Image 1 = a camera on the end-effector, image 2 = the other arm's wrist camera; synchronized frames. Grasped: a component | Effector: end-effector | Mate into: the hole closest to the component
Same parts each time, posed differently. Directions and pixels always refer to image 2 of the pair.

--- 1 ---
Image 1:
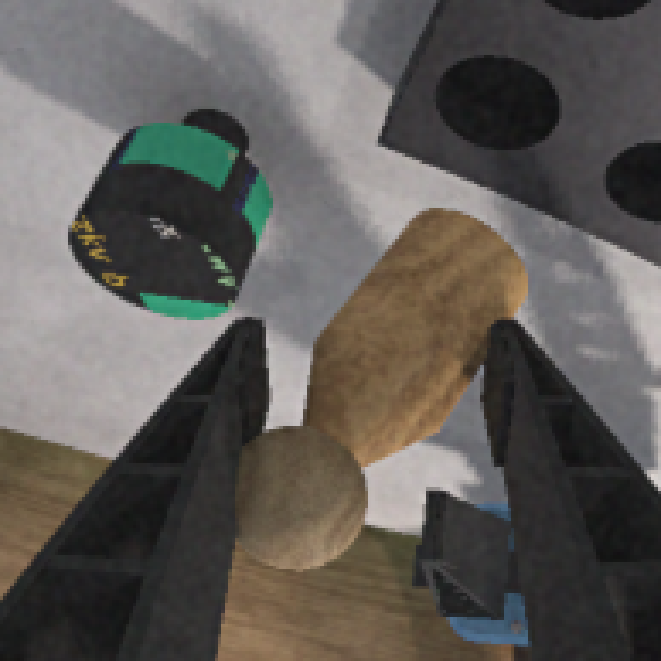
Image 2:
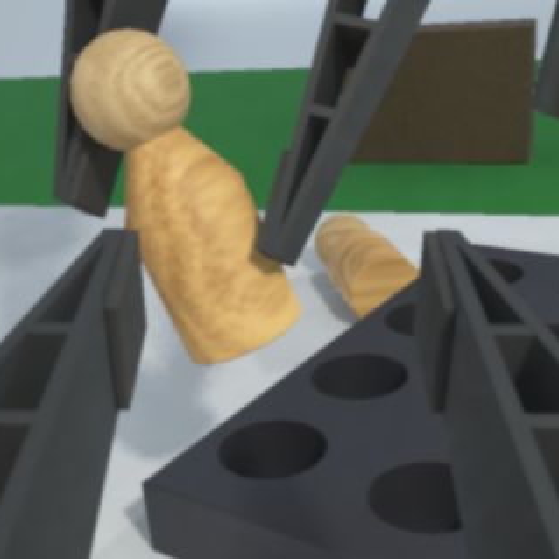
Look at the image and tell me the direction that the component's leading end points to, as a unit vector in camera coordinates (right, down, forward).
[0.41, 0.87, 0.27]

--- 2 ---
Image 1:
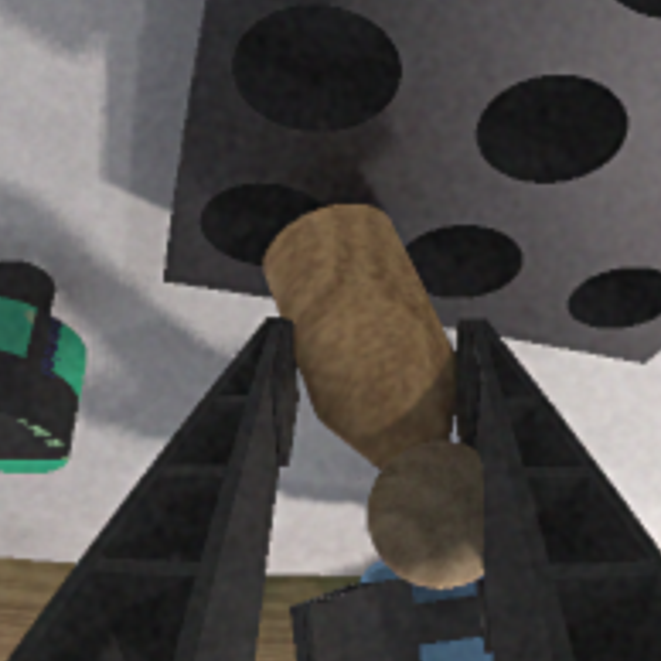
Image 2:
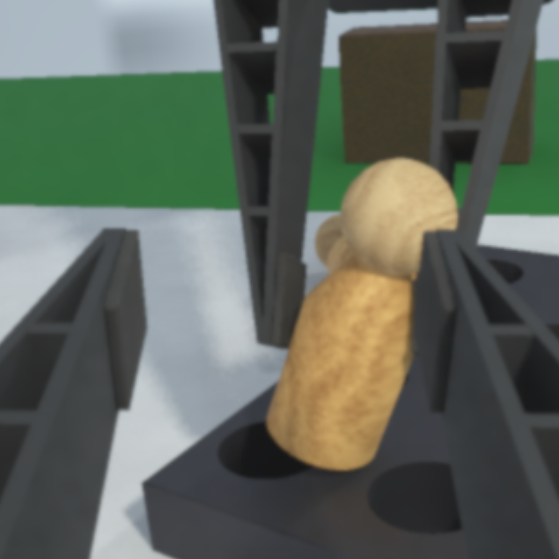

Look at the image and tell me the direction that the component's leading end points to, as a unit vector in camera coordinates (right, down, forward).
[-0.25, 0.85, 0.47]

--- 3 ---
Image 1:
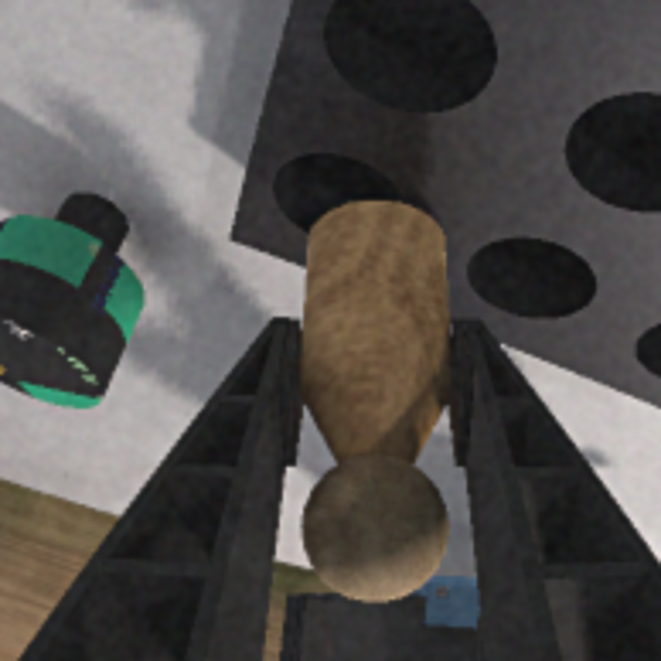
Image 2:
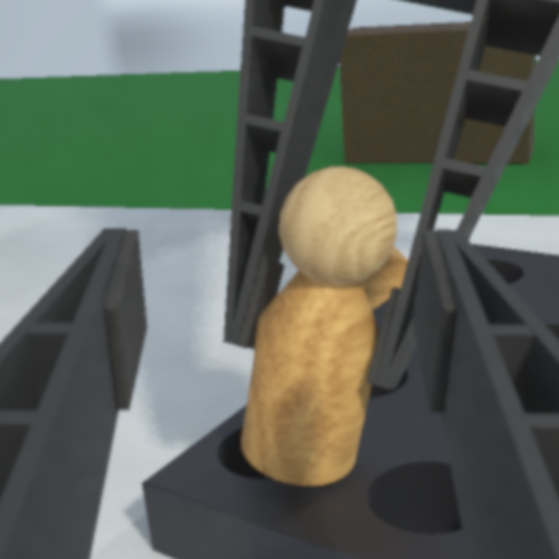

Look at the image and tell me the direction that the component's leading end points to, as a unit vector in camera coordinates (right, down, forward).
[-0.13, 0.87, 0.48]
